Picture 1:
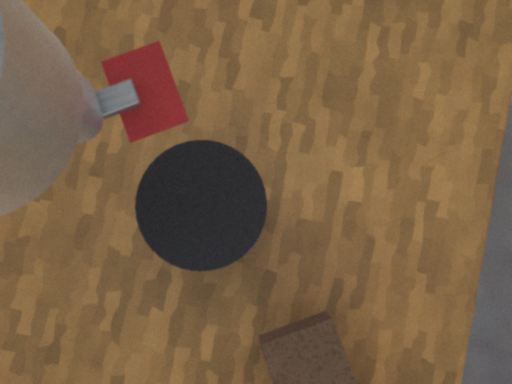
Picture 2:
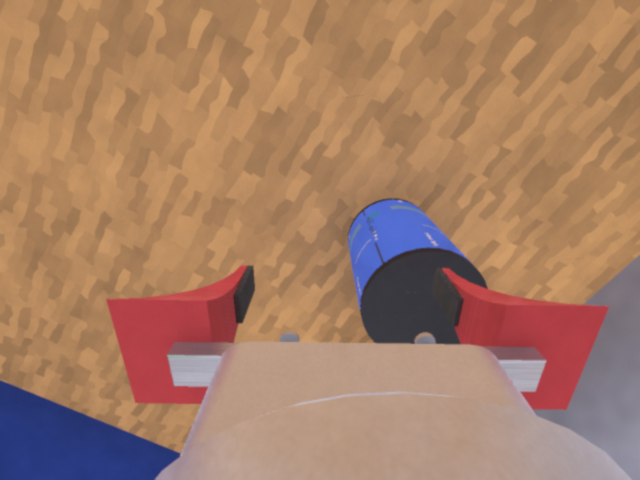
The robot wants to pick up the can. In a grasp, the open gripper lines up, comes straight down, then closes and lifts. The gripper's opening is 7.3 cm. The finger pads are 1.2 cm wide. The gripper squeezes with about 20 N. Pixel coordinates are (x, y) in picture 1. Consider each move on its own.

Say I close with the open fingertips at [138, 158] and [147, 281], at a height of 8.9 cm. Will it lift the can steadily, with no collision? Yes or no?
No

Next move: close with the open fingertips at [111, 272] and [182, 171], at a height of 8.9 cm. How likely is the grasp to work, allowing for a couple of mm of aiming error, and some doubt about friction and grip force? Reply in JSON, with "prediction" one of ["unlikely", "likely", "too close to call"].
{"prediction": "unlikely"}
